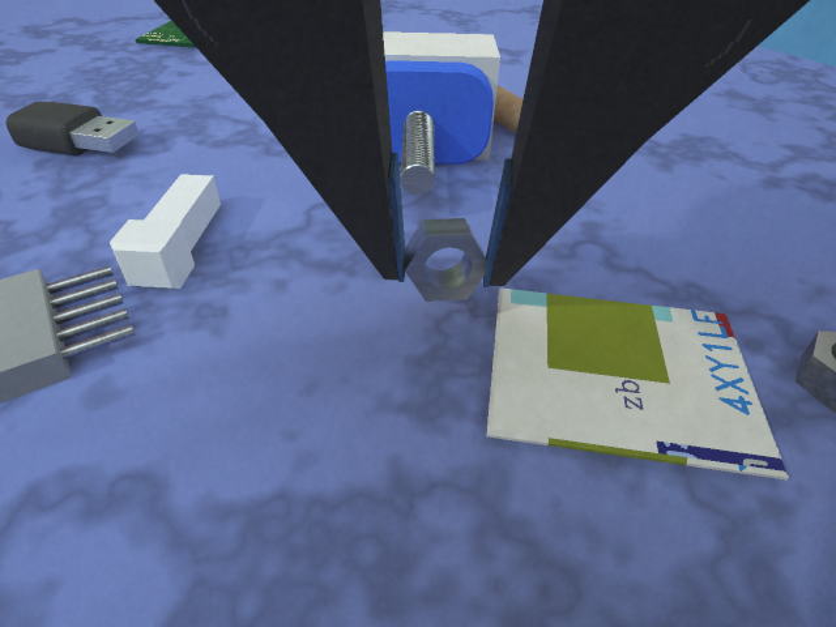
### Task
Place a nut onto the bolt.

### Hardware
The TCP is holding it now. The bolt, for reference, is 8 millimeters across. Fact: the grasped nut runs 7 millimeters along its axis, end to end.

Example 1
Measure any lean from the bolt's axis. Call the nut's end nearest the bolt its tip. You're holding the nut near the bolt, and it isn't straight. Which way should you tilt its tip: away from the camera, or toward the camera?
toward

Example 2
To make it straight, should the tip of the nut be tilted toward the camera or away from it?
The tip should be tilted 8° toward the camera.

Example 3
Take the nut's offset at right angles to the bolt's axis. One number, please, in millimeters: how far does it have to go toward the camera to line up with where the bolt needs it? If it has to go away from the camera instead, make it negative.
-1.2 mm

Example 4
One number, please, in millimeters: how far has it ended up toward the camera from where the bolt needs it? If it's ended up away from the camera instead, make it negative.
+1.2 mm

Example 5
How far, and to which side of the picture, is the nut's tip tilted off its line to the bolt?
7° to the left

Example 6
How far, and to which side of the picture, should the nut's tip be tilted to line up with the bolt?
7° to the right

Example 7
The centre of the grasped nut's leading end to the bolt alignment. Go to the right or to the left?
Left

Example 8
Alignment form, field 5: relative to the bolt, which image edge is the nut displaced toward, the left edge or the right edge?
Right edge
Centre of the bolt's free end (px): (417, 180)
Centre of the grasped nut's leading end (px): (442, 250)
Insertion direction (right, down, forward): [0.01, -0.66, 0.75]

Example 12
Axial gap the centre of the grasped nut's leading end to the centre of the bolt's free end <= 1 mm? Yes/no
No
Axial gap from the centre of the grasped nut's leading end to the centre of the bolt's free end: 28.3 mm
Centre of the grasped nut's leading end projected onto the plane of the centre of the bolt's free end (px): (439, 175)
